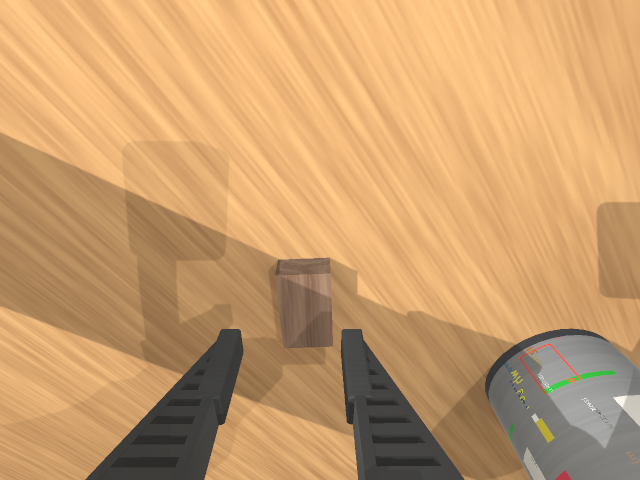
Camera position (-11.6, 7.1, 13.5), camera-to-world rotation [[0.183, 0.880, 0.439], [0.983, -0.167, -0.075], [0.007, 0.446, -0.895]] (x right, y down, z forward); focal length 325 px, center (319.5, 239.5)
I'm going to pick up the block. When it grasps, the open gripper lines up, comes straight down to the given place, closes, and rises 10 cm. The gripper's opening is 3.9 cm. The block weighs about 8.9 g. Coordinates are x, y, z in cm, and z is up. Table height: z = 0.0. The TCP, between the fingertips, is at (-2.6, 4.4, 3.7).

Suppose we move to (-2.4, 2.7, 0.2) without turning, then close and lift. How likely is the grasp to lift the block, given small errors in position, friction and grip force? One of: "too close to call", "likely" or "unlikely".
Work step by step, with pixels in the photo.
Open fingertips: (226, 298) and (304, 298)
Their height above the table: 0.2 cm
Way in: a finger hits the block at (305, 302).
Answer: unlikely

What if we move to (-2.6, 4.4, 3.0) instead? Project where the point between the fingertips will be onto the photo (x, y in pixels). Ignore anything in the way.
(293, 328)

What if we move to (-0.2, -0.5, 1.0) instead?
(214, 350)
